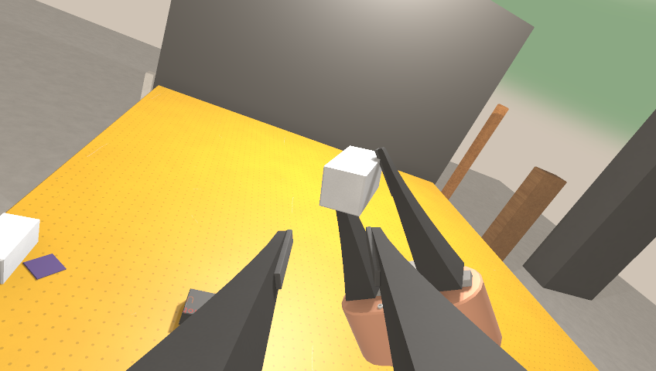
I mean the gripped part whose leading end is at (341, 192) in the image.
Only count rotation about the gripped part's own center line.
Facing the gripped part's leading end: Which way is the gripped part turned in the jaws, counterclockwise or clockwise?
Clockwise
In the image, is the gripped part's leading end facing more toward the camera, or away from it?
Toward
